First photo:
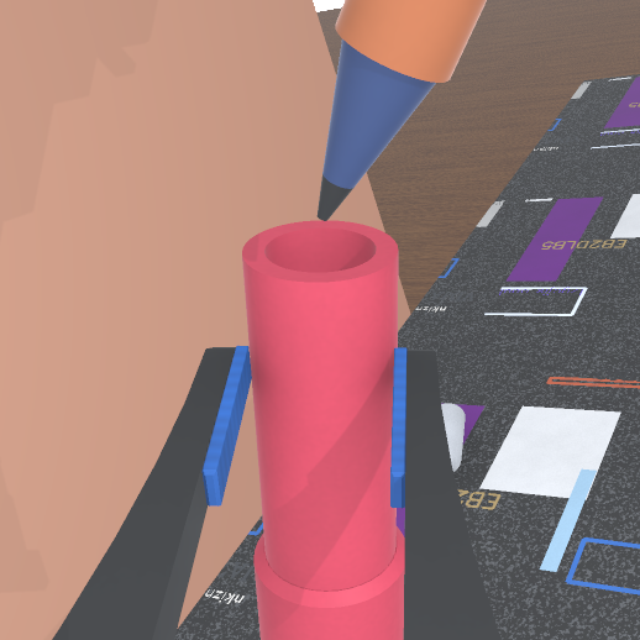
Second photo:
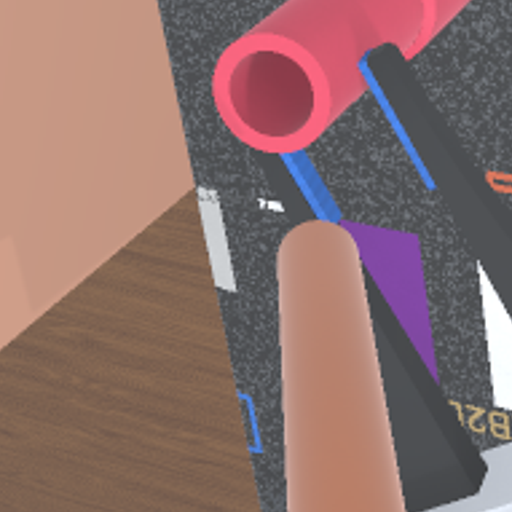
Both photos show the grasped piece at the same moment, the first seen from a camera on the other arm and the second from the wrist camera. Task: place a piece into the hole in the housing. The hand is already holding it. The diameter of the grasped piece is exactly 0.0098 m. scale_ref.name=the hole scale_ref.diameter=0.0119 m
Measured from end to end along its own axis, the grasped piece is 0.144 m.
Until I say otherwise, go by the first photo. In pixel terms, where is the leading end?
(322,217)

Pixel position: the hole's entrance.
(320,249)

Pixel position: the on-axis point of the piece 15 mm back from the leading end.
(390,58)

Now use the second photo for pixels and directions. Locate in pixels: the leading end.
(314,224)

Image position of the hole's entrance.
(271,94)

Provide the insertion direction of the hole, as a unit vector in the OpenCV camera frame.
[0.30, -0.38, 0.87]

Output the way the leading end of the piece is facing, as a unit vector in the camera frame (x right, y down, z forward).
[-0.07, -0.28, 0.96]

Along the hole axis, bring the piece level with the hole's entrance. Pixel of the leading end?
(340,196)

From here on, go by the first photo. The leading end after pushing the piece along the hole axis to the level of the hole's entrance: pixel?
(325,319)

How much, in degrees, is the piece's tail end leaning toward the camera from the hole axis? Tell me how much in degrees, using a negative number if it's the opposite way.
6

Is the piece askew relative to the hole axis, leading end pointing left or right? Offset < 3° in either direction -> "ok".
left

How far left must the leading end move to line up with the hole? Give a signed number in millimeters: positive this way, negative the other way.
0.3

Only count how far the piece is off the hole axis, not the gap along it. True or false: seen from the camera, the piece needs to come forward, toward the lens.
False

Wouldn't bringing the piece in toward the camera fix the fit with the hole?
No

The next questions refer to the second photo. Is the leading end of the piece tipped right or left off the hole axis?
left
